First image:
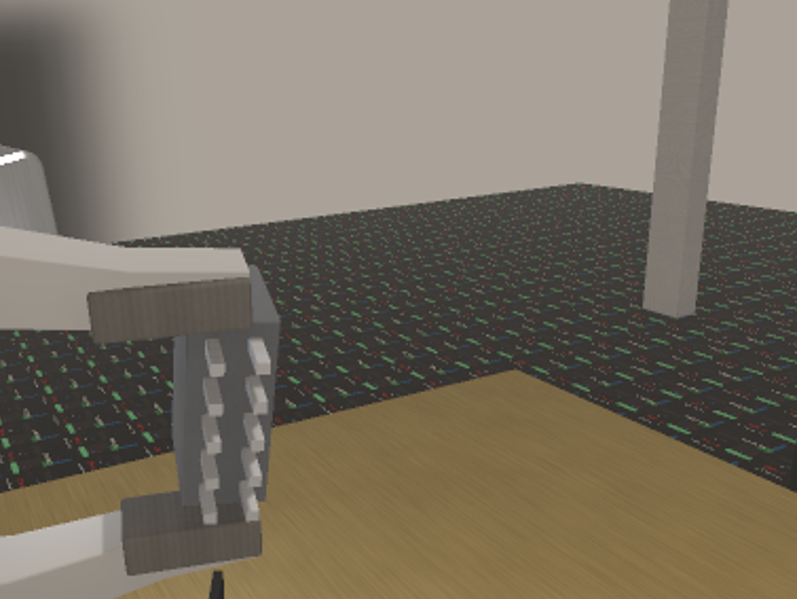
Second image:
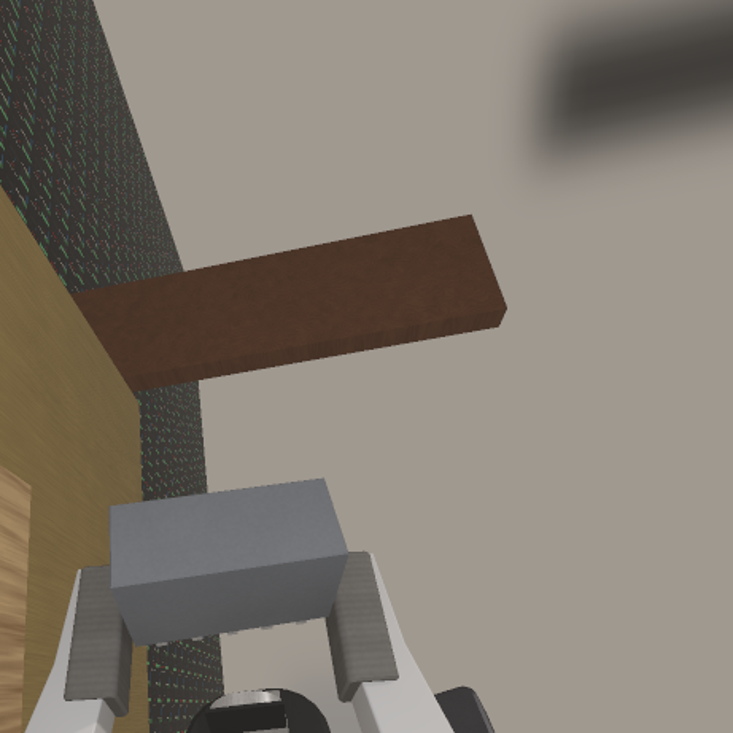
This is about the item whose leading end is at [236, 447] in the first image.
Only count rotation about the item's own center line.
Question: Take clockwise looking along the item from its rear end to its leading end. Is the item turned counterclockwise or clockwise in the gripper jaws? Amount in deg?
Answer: counterclockwise, 5.7°
